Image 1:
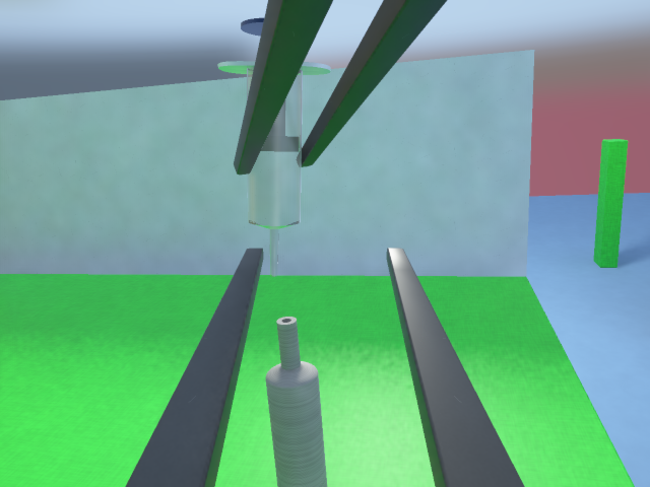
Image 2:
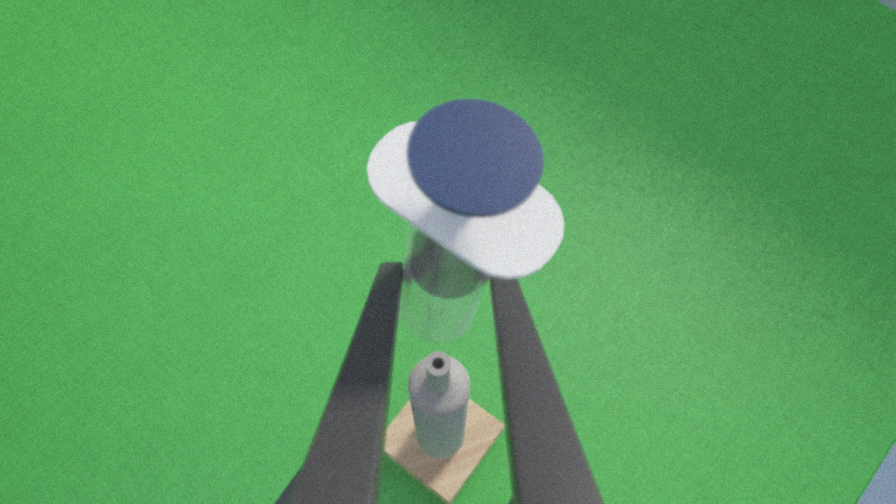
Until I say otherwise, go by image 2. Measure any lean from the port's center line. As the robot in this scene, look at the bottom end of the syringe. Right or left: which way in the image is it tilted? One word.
left
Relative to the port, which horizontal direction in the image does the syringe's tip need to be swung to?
Right
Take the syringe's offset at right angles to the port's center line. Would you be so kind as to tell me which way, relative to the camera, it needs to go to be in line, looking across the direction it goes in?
Toward the camera
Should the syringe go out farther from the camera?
No
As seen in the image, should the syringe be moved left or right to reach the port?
Right
